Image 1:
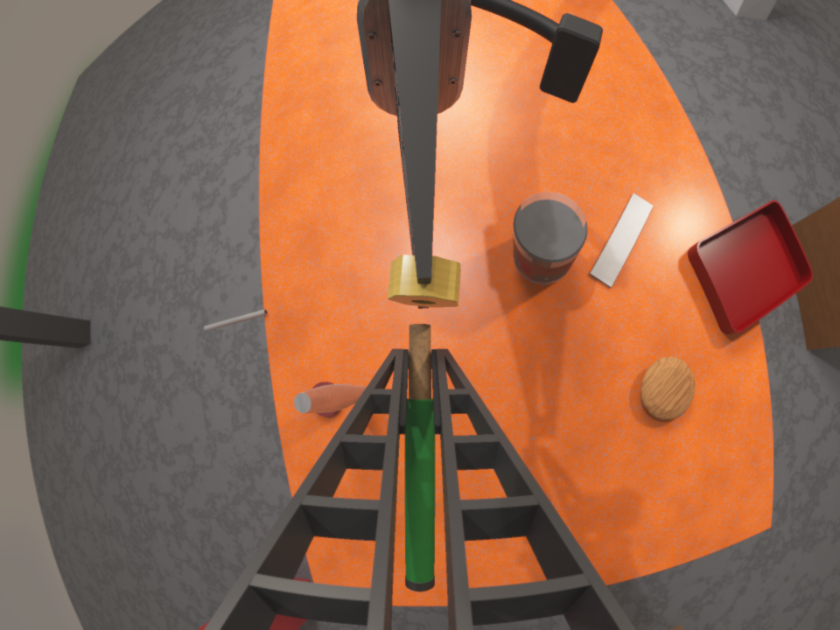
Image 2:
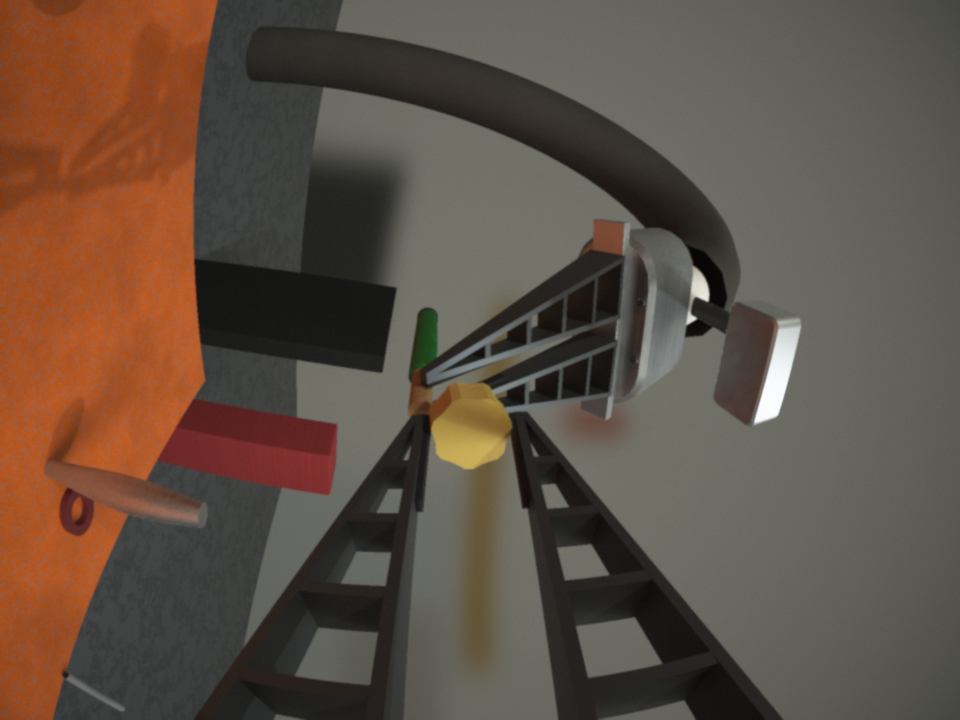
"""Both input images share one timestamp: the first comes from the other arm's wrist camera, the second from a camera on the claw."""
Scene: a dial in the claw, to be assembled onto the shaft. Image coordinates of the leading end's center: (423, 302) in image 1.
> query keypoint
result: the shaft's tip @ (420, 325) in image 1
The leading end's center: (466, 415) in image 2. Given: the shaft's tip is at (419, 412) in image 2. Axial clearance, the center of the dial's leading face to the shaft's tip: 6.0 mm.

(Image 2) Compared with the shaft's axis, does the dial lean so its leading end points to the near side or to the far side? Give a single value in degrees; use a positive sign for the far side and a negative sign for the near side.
5
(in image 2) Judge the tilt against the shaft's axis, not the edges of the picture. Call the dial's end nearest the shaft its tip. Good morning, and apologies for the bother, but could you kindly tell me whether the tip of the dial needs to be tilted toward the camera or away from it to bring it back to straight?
Toward
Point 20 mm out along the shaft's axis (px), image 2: (417, 443)
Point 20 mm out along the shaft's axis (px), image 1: (420, 277)
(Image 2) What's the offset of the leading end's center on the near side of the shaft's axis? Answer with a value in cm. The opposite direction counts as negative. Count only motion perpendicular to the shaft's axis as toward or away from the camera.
0.19
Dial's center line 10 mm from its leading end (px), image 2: (470, 428)
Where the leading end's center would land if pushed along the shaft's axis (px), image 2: (465, 407)
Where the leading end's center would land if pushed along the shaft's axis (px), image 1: (423, 318)
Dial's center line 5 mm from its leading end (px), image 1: (424, 288)
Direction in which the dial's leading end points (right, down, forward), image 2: [-0.15, -0.31, 0.94]
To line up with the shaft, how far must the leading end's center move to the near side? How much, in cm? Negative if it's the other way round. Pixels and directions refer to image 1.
-1.67
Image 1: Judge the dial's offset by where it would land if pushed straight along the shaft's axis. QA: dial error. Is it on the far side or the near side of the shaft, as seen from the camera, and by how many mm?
Near side, 16.7 mm
